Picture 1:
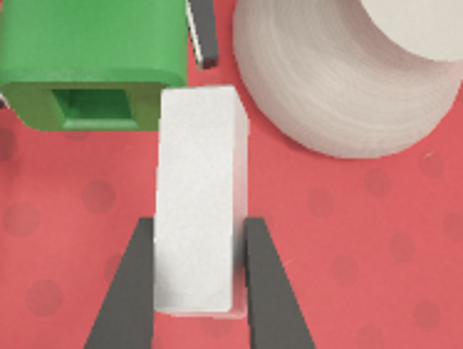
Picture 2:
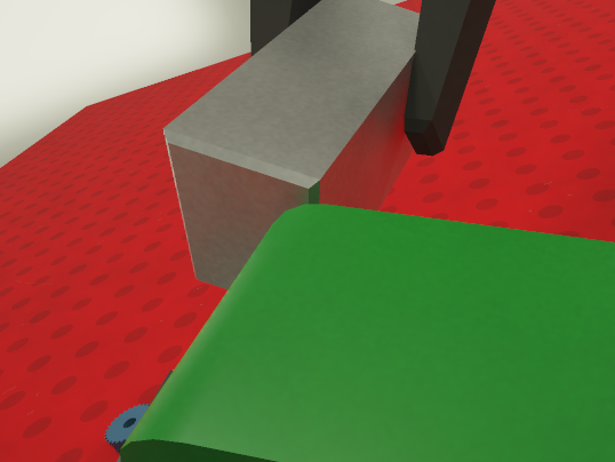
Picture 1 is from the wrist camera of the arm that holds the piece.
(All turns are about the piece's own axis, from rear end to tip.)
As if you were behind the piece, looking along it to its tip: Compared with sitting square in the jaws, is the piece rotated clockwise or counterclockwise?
counterclockwise
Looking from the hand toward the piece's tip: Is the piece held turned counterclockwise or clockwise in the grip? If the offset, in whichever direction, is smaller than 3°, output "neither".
counterclockwise
